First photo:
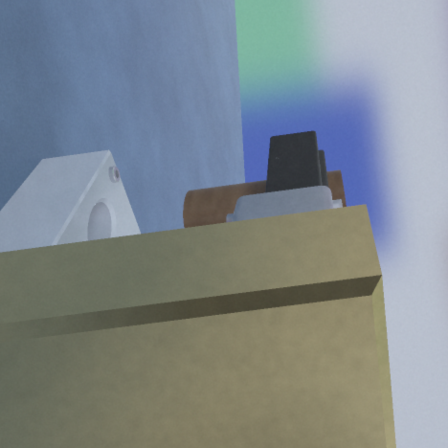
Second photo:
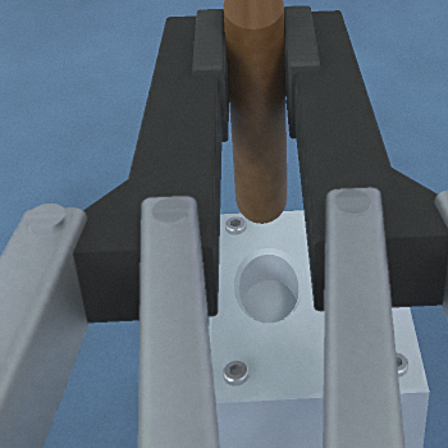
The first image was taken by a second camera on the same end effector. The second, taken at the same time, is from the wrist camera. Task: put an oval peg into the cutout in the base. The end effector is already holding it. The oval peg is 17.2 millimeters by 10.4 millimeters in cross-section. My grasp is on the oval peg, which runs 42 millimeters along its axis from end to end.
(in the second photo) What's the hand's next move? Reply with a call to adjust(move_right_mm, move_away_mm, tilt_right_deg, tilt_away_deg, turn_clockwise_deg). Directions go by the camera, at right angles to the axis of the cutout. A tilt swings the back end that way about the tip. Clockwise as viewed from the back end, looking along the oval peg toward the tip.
adjust(0.7, -0.8, 0, 0, 0)
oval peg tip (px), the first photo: (189, 213)
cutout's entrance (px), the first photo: (102, 228)
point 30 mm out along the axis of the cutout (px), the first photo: (211, 214)
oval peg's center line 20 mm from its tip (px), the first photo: (262, 203)
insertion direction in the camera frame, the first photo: [-0.99, 0.13, 0.02]
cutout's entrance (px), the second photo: (268, 283)
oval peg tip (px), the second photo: (261, 194)
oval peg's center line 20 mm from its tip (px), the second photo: (258, 111)
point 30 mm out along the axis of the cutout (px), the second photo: (264, 173)
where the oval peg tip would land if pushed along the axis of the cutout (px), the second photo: (265, 281)
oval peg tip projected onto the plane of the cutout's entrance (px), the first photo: (102, 224)

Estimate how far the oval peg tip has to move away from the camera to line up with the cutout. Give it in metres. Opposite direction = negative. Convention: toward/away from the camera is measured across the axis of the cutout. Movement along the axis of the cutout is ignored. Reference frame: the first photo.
-0.0003
